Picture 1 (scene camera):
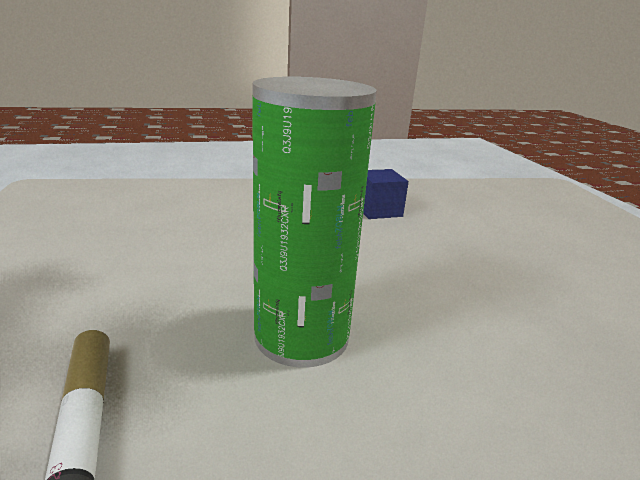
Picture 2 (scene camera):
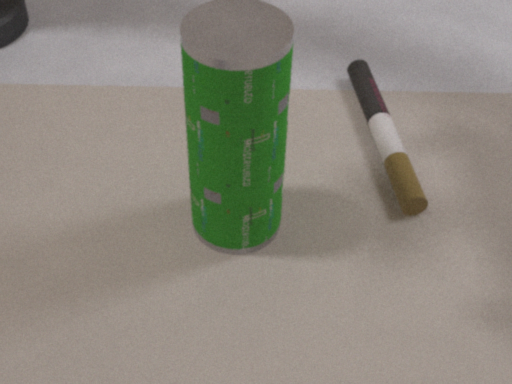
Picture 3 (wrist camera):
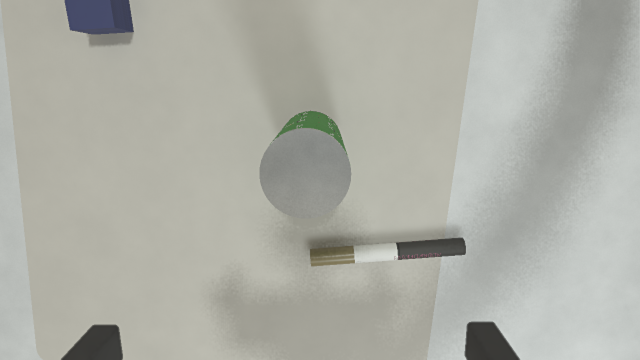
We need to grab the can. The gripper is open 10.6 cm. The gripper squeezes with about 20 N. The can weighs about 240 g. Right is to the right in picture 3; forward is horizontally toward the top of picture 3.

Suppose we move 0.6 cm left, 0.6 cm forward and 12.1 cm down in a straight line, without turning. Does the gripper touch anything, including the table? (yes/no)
no
